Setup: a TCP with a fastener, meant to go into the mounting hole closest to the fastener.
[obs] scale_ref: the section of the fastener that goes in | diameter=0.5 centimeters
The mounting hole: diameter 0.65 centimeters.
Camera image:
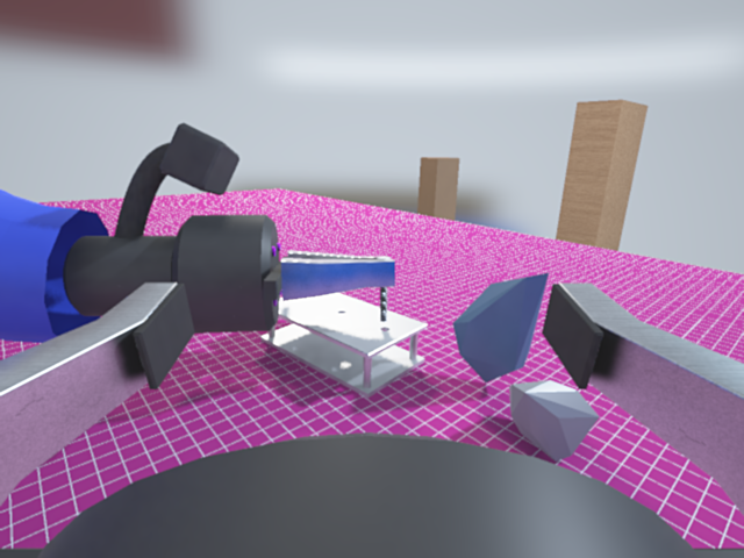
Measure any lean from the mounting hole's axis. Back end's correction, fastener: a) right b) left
a

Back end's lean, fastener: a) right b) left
b

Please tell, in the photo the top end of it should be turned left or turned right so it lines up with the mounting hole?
right

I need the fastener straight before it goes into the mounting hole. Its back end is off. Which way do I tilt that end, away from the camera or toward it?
Toward the camera.
